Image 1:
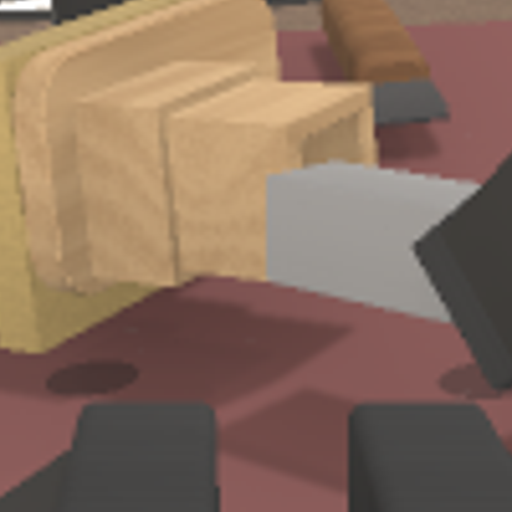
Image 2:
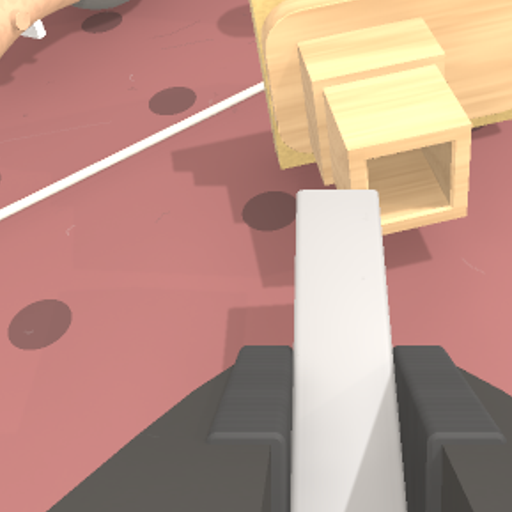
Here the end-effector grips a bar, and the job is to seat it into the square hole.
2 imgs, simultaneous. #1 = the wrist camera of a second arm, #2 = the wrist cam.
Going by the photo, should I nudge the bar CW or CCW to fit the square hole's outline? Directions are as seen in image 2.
Nudge it 6° CCW.

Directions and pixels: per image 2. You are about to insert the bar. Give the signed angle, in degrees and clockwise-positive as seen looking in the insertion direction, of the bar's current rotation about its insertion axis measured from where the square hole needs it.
+6°

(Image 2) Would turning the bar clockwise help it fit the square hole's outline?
No.

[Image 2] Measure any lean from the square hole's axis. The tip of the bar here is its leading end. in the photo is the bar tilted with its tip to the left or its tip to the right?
right

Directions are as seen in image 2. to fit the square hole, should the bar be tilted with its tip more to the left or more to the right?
left

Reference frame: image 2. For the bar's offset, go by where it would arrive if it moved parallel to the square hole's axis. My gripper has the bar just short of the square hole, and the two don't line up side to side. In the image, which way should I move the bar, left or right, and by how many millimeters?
Right, 16 mm

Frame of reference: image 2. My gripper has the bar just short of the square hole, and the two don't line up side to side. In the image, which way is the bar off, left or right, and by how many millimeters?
Left, 16 mm

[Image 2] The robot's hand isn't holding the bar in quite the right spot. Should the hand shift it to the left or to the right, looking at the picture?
It should shift it to the right.
